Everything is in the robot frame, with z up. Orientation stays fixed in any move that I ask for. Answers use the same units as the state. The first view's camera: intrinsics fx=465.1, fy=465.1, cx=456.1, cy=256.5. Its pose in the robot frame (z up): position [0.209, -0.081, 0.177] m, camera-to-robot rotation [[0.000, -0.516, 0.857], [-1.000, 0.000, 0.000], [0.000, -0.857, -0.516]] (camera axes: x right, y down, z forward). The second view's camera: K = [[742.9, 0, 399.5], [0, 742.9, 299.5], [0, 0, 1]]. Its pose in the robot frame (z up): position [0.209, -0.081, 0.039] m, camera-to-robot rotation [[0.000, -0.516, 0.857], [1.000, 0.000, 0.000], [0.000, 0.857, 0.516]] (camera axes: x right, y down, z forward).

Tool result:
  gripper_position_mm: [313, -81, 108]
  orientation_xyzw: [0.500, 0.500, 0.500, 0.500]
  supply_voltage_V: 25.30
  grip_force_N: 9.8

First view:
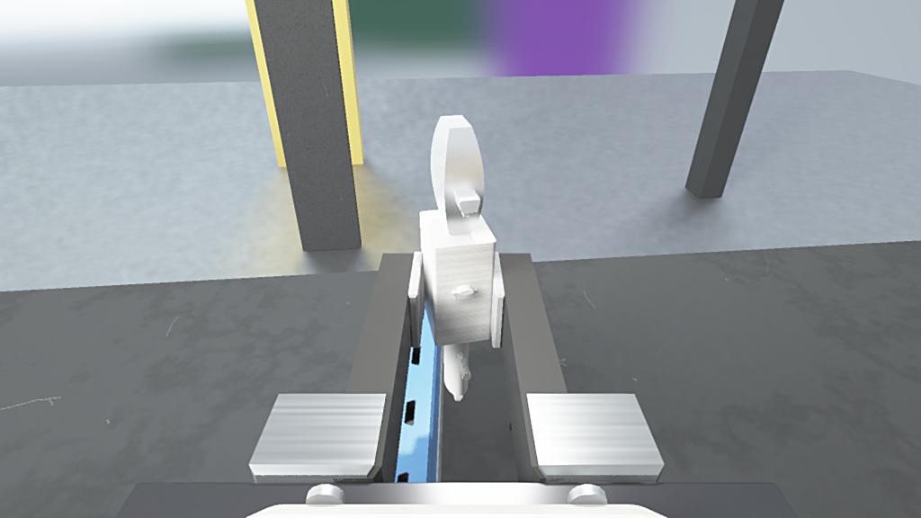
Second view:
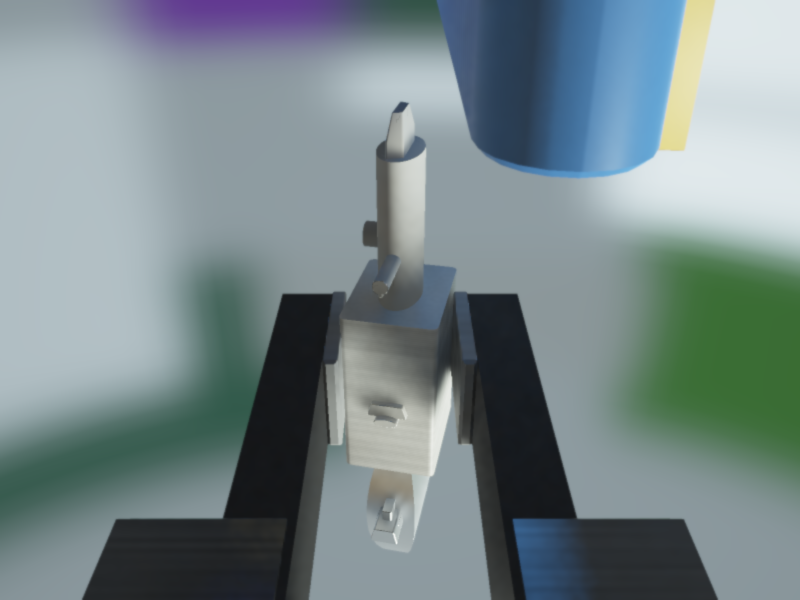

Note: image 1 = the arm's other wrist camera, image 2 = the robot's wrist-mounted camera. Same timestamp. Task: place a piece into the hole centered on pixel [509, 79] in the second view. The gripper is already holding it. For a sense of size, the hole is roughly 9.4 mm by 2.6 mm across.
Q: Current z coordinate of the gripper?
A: 108 mm

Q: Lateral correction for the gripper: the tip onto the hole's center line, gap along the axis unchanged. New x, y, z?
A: [310, -67, 108]
